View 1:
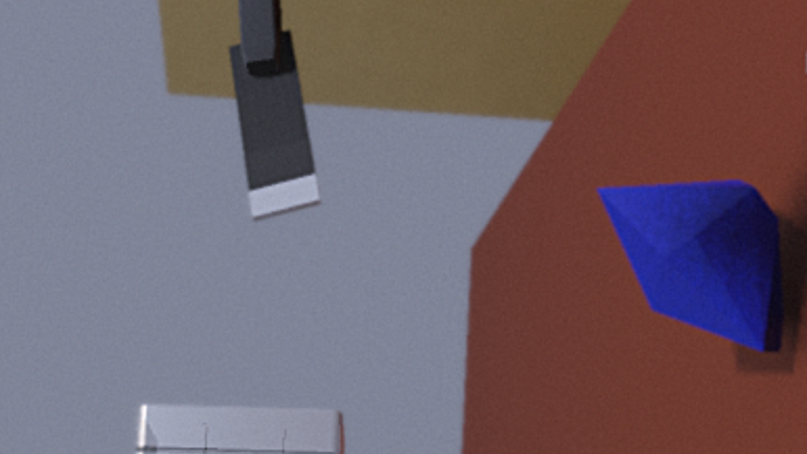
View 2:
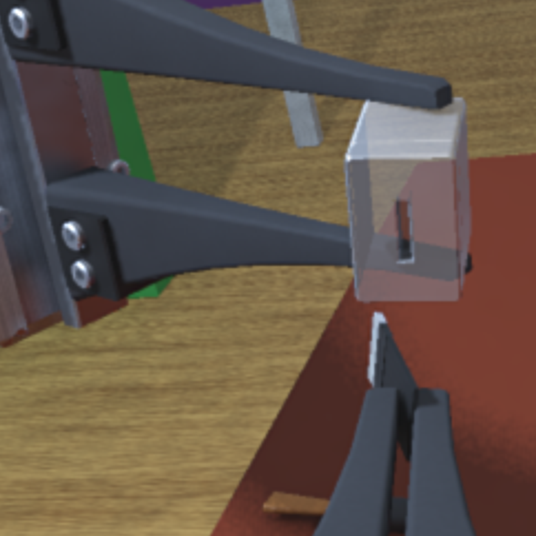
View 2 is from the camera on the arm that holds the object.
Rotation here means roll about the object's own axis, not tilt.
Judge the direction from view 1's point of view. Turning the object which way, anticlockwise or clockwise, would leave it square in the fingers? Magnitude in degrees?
5° clockwise
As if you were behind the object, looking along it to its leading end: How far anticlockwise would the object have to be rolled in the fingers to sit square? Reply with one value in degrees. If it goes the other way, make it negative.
5
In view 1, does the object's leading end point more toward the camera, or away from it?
toward
